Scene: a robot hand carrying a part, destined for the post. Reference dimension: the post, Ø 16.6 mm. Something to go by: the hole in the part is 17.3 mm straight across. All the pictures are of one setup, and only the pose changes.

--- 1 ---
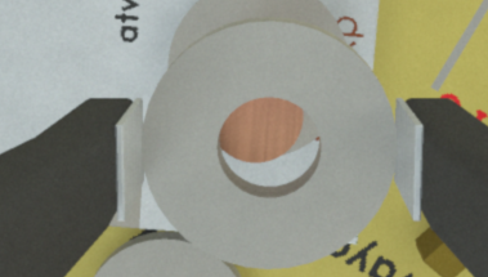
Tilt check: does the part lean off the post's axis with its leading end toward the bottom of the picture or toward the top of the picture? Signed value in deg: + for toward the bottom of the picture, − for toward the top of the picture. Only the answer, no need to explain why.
-2.1
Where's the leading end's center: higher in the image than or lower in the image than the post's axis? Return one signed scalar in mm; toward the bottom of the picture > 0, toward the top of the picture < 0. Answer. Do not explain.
3.6
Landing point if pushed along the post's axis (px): (269, 137)
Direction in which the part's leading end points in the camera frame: [0.01, -0.15, 0.99]

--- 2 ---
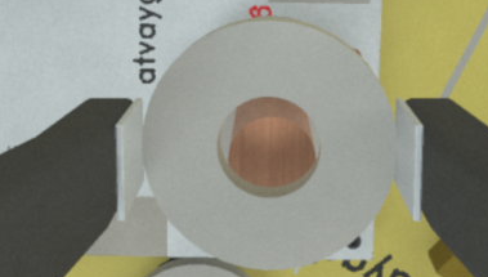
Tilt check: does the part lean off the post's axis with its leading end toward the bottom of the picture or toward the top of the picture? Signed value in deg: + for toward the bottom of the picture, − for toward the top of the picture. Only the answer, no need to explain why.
0.0
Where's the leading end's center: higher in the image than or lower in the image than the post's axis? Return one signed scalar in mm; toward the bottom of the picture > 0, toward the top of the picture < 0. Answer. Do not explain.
-7.3
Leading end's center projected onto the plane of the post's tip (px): (270, 122)
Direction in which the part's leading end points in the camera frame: [0.05, -0.12, 0.99]

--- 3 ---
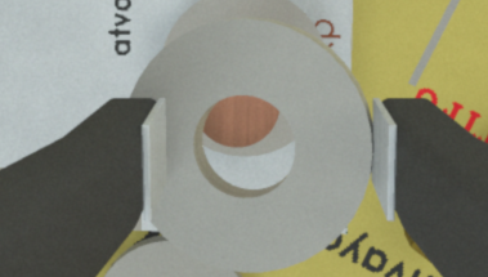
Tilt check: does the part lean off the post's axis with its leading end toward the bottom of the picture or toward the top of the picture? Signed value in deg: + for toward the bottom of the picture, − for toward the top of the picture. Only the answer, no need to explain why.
0.2
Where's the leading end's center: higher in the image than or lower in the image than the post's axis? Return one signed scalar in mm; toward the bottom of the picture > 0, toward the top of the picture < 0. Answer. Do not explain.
3.7
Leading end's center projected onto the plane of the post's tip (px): (252, 124)
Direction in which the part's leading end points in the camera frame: [0.19, -0.06, 0.98]
